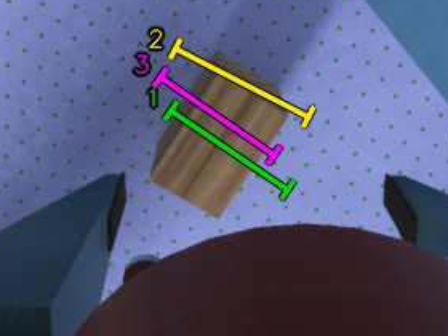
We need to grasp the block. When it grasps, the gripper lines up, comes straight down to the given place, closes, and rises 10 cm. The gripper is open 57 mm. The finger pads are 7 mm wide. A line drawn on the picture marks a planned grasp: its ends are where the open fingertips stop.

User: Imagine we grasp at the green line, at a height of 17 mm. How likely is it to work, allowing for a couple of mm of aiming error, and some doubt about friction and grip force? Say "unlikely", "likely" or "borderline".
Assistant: likely
